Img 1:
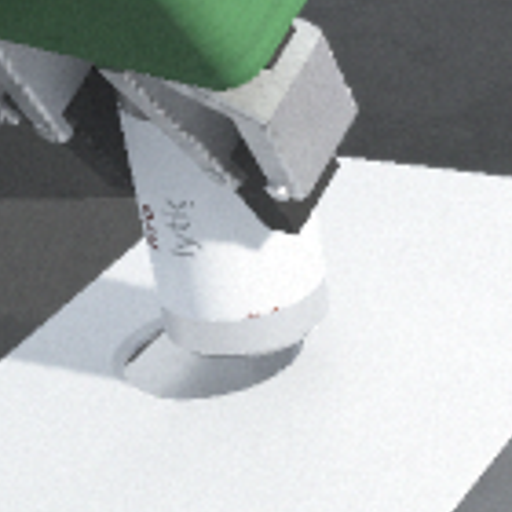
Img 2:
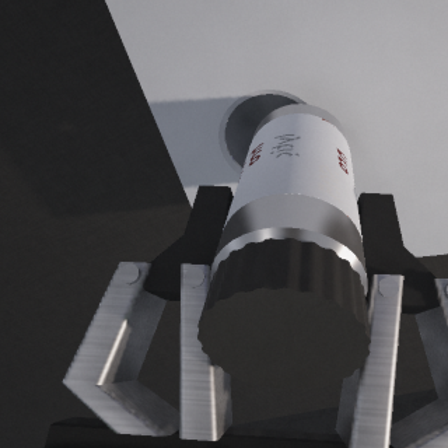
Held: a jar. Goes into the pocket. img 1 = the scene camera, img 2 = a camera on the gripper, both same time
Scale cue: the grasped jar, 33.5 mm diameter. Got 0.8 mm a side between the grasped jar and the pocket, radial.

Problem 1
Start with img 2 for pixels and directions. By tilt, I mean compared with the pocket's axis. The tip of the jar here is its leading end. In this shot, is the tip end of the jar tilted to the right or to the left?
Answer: It's tilted to the right.

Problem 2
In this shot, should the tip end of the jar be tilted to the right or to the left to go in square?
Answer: It should be tilted to the left.

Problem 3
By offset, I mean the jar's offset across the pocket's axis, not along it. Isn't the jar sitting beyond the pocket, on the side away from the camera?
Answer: No

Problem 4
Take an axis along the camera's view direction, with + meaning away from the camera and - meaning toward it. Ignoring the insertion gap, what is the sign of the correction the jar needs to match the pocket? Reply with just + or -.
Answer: +

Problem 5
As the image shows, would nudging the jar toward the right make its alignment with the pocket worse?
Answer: Yes

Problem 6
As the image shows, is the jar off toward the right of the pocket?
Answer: Yes

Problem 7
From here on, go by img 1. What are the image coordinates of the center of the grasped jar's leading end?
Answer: (249, 322)

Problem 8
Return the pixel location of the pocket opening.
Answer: (208, 350)

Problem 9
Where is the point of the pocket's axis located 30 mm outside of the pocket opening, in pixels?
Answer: (186, 221)

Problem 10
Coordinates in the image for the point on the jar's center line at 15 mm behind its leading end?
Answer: (237, 257)

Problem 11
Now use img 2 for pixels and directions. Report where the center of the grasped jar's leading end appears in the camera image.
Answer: (300, 148)

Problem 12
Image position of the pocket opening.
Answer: (270, 141)

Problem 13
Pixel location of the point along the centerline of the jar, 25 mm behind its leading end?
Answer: (296, 187)

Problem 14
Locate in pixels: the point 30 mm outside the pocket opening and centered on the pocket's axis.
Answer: (263, 185)

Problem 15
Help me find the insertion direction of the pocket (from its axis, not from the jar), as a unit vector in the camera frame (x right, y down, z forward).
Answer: [0.05, -0.60, 0.80]

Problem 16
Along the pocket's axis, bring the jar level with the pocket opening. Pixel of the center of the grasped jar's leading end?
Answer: (300, 137)

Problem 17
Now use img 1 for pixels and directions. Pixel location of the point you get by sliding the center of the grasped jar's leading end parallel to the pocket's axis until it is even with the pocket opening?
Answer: (255, 357)
